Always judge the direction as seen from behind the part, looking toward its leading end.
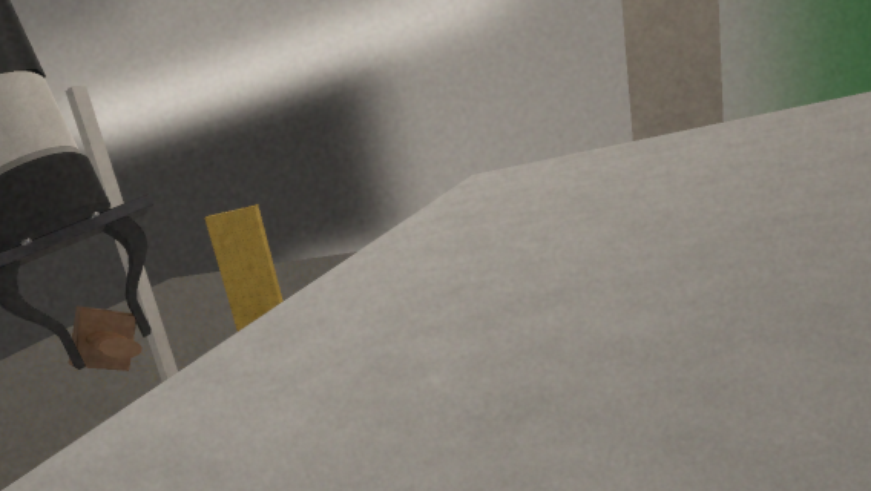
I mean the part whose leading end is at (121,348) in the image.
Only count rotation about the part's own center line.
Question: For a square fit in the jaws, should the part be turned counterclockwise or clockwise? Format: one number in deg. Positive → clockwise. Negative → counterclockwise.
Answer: 32

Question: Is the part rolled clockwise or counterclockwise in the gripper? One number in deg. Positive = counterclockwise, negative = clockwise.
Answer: 32
